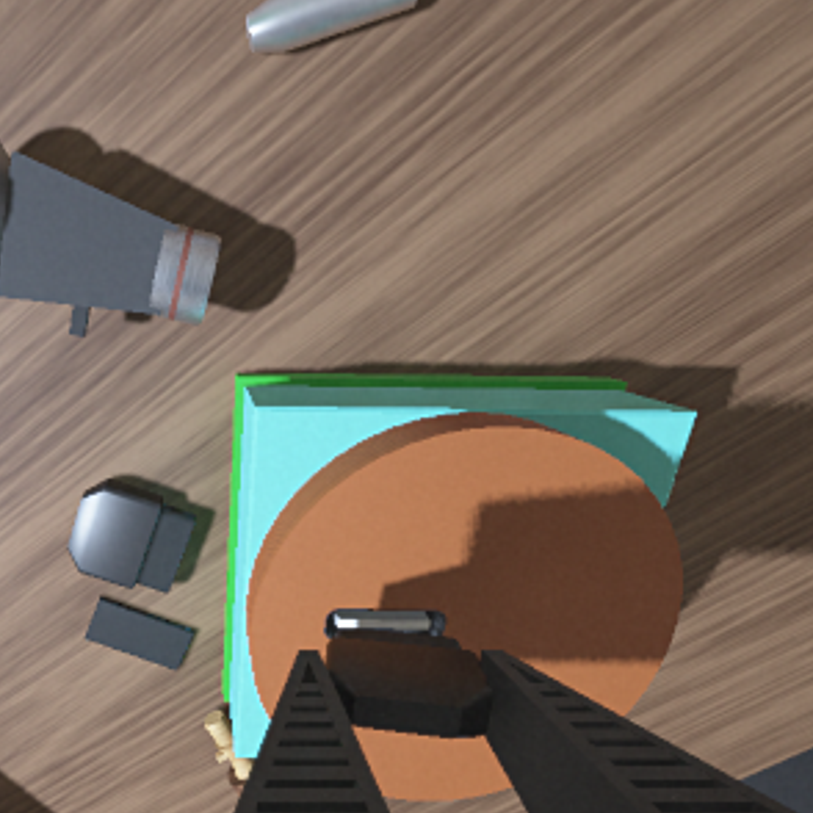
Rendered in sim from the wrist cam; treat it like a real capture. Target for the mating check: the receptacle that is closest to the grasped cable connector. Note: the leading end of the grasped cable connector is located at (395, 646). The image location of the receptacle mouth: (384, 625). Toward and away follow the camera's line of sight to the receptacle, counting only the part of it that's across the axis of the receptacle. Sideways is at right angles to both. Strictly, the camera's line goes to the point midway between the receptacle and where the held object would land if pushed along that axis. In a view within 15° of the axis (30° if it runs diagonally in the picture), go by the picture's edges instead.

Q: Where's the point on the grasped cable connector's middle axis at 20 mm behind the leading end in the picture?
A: (400, 681)
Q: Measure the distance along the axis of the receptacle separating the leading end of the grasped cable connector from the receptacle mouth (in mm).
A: 10
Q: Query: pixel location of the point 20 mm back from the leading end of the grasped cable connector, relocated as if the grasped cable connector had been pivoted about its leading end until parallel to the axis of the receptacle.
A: (420, 693)
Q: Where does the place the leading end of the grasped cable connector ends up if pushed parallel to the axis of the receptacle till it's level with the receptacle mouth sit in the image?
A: (384, 626)
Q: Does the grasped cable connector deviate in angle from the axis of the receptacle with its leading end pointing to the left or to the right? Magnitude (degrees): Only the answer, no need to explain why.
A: 7.0° right
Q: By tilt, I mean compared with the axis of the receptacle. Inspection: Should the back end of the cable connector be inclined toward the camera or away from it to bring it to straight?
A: The back end should be inclined 13.0° away from the camera.
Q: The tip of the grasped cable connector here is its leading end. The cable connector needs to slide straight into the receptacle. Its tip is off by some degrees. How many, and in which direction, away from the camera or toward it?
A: 13.0 degrees, away from the camera.
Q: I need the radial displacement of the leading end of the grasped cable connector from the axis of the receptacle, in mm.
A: 0
